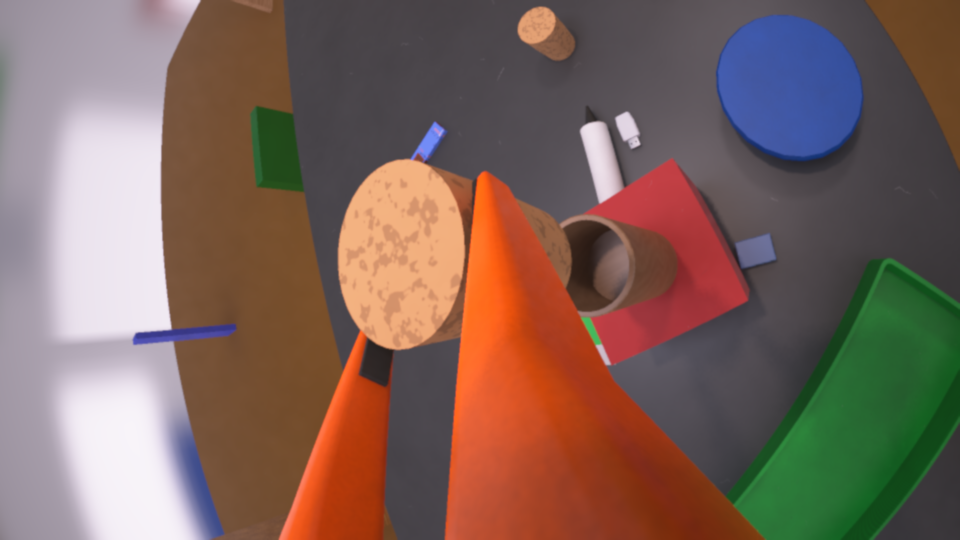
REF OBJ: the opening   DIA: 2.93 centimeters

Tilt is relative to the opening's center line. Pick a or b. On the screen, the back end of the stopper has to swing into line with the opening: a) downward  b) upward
a

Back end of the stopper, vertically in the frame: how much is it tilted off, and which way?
2°, up

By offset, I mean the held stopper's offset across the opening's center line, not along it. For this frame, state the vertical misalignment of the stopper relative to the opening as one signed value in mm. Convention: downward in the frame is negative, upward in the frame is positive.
+1.2 mm

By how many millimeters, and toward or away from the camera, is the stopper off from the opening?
1.8 mm toward the camera.

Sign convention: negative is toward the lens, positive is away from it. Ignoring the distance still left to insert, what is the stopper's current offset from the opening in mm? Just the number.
-1.8

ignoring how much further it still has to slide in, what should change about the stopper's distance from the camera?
make it farther

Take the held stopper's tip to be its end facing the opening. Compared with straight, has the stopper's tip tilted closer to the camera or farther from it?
Closer to the camera.

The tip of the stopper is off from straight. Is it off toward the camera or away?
toward

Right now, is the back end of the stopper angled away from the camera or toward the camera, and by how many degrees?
Away from the camera, 2 degrees
